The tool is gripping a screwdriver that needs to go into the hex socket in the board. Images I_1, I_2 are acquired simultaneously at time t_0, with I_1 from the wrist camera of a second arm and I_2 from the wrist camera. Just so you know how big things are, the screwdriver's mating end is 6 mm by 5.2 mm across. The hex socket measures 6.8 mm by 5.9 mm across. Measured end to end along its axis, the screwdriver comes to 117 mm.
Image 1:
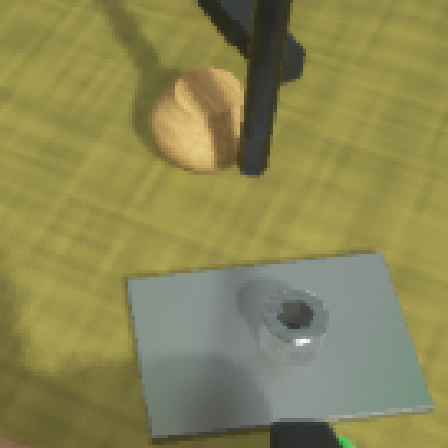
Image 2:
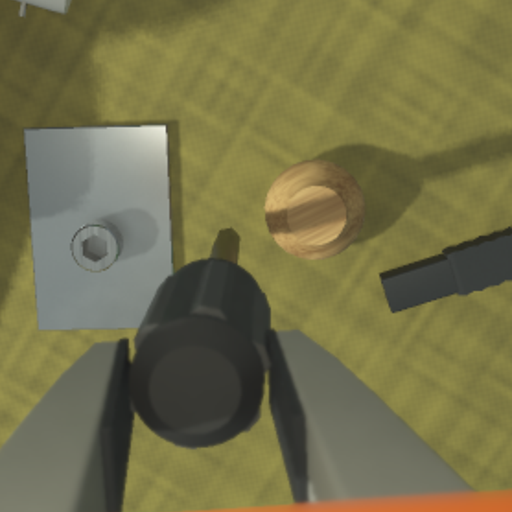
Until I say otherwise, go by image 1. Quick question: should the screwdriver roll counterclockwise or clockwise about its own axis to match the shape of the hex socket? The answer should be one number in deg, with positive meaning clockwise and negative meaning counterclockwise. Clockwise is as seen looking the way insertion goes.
-19
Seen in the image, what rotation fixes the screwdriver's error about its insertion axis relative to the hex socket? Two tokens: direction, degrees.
anticlockwise 19
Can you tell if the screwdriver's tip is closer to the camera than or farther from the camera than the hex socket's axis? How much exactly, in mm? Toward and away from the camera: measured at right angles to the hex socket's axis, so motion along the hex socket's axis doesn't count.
farther, 29.5 mm
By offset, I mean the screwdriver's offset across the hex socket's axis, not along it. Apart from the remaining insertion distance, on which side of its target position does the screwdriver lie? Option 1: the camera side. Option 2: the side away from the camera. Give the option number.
2
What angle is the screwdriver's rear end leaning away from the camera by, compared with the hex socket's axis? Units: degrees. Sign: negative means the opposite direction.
0
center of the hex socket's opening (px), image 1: (295, 314)
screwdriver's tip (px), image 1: (251, 167)
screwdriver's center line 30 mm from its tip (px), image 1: (268, 41)
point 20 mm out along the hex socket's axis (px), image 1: (312, 244)
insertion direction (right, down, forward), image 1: [0.04, 0.55, 0.83]
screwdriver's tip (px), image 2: (228, 239)
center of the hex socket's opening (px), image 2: (94, 248)
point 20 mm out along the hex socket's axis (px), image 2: (80, 264)
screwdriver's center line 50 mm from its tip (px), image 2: (218, 283)
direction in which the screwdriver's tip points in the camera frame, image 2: [0.03, -0.23, 0.97]
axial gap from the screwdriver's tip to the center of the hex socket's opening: 4.0 mm
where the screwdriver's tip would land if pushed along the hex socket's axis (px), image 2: (228, 236)
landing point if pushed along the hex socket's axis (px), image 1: (250, 181)
